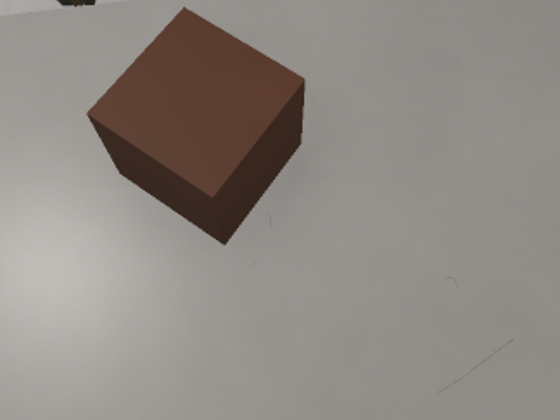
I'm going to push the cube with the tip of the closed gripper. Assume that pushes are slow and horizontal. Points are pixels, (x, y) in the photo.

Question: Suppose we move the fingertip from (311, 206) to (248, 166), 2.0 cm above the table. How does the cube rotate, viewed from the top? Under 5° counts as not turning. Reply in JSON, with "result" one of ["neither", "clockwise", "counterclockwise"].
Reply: {"result": "neither"}
